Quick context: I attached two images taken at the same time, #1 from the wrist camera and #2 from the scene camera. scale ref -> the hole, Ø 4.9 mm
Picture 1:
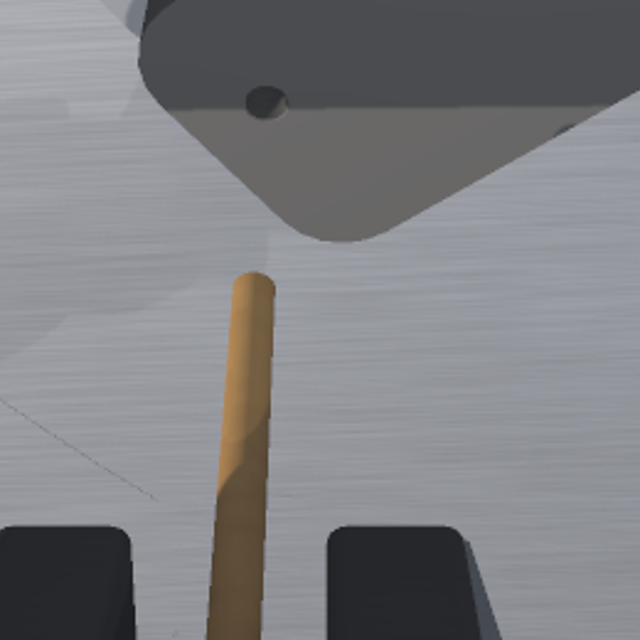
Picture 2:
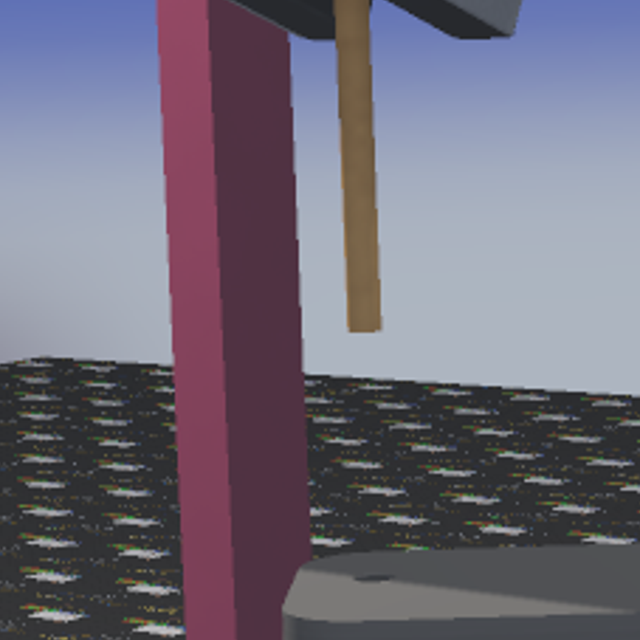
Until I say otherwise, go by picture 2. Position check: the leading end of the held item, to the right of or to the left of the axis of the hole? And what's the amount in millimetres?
Right, 0.1 mm
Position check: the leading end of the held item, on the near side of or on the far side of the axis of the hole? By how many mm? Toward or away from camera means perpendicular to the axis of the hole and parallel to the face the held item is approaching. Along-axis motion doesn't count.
Far side, 0.3 mm
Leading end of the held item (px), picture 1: (254, 287)
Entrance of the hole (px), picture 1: (266, 104)
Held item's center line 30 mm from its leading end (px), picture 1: (238, 548)
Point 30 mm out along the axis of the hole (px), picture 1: (256, 284)
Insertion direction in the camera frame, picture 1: [0.00, -0.66, 0.75]
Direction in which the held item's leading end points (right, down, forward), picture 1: [0.00, -0.66, 0.75]
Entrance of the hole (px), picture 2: (374, 577)
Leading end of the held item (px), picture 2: (364, 330)
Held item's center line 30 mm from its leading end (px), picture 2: (355, 86)
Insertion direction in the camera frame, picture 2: [0.04, 0.99, 0.10]
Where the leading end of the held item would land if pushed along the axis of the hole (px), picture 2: (374, 577)
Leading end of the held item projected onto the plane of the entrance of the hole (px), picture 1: (265, 102)
